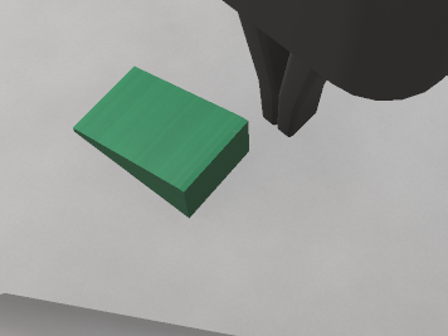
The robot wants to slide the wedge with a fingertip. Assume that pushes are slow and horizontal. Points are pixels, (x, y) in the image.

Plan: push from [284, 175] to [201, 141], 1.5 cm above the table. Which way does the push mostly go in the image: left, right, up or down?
left

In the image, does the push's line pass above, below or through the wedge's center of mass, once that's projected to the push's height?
Through it

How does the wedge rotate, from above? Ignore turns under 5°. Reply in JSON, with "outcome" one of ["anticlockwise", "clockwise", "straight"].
{"outcome": "straight"}
